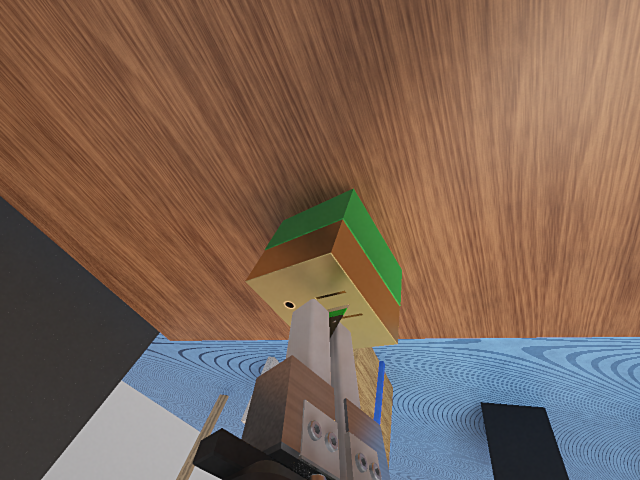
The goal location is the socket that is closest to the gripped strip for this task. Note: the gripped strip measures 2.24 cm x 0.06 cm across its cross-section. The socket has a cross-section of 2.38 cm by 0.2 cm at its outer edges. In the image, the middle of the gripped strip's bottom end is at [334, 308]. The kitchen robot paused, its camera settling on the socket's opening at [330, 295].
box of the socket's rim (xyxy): [315, 290, 346, 299]
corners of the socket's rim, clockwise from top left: [315, 297], [344, 290], [346, 293], [316, 299]
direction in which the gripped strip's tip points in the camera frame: [0.41, -0.40, 0.82]
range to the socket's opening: 18.2 cm

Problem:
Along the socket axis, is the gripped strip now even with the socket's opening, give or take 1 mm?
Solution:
no
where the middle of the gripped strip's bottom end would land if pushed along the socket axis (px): [338, 293]

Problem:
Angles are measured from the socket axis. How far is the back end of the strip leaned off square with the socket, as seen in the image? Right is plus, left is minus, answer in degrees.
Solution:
-12°

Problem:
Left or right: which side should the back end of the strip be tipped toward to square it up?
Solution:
Right

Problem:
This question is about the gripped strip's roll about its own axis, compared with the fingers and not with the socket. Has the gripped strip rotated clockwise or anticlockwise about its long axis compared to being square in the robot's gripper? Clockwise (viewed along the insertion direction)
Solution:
clockwise

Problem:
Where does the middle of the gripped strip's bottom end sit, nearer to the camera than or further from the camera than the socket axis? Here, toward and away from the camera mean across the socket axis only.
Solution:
nearer

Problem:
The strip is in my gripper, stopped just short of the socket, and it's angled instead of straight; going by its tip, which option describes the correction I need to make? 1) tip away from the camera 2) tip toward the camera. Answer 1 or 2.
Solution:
2
